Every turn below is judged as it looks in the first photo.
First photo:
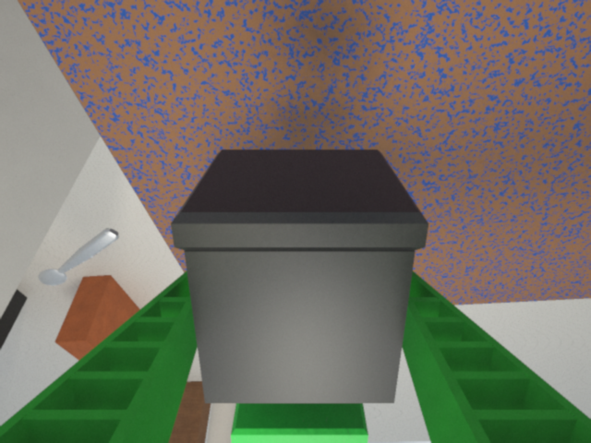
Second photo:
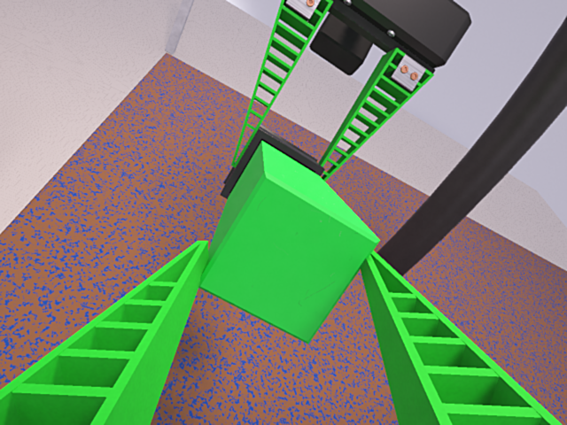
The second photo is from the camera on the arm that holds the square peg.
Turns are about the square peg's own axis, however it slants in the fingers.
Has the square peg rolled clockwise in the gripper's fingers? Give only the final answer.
No
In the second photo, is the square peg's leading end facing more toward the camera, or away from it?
Away
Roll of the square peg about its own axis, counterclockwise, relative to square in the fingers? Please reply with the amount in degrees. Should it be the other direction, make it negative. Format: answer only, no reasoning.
29.0
